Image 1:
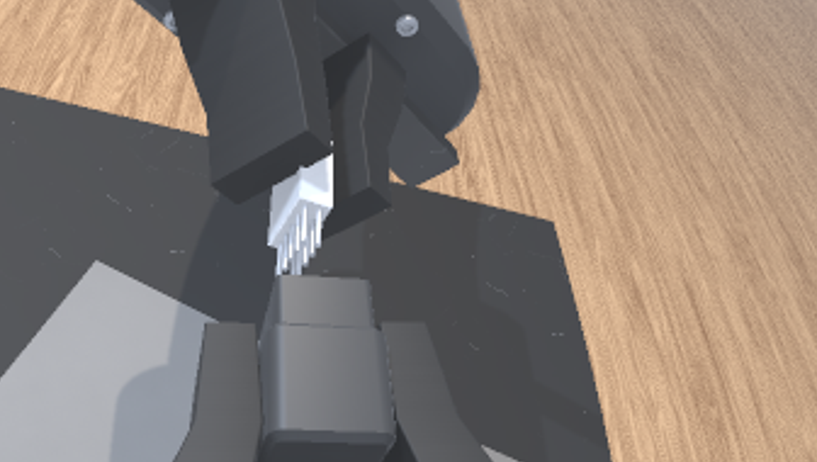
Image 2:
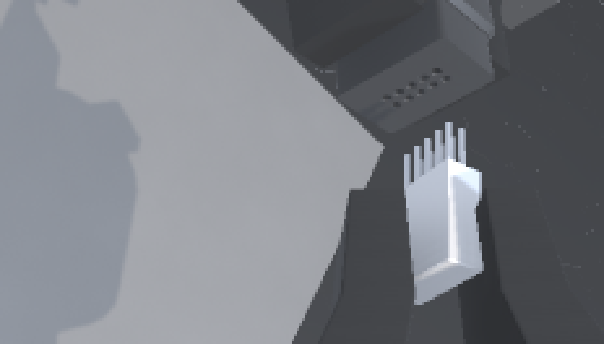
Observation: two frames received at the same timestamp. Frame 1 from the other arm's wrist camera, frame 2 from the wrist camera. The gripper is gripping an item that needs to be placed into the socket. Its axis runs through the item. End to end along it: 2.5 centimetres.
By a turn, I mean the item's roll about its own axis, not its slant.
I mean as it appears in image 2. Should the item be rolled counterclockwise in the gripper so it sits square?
Yes

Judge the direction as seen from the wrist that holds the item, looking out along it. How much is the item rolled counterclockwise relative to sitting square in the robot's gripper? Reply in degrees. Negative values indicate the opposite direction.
-29

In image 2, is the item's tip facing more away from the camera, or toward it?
Away

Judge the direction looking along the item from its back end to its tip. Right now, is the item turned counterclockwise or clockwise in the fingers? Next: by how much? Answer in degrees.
Clockwise, 29°
